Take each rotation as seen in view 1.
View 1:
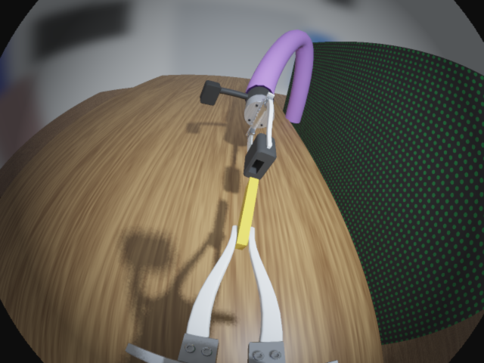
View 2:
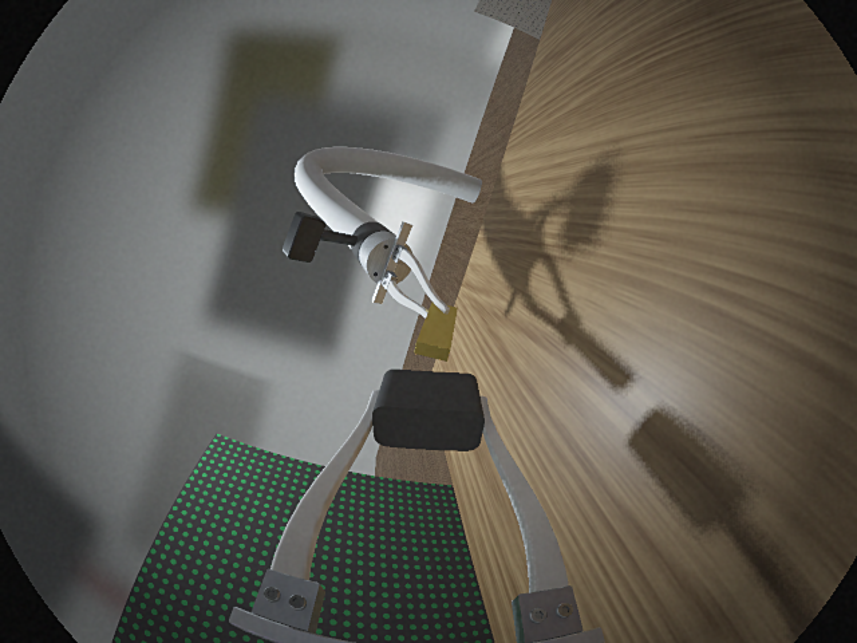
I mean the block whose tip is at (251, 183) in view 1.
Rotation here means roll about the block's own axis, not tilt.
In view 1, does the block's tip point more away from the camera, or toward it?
away
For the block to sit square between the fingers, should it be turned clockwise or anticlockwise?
anticlockwise
